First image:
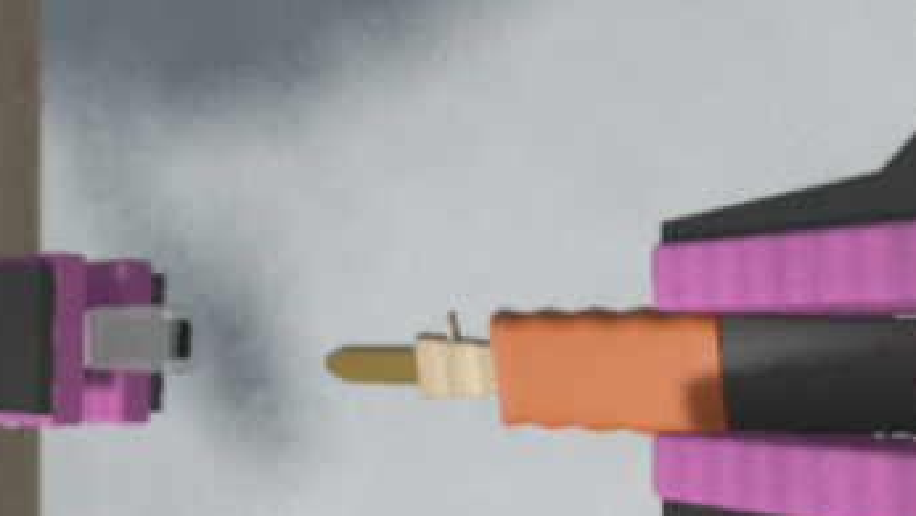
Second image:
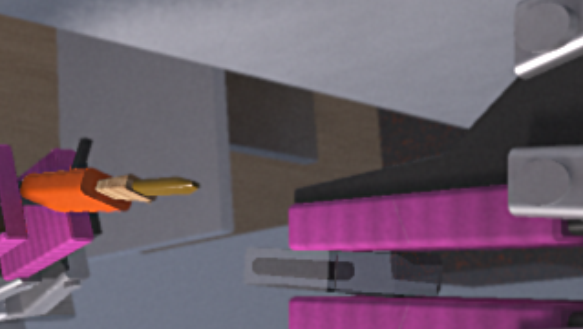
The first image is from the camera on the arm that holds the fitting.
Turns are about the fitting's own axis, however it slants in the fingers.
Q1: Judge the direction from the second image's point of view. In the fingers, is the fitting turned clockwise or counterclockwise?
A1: Clockwise

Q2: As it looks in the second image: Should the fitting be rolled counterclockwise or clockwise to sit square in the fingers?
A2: Counterclockwise

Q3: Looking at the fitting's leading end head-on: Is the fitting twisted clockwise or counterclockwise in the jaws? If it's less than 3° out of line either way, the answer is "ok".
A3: Clockwise
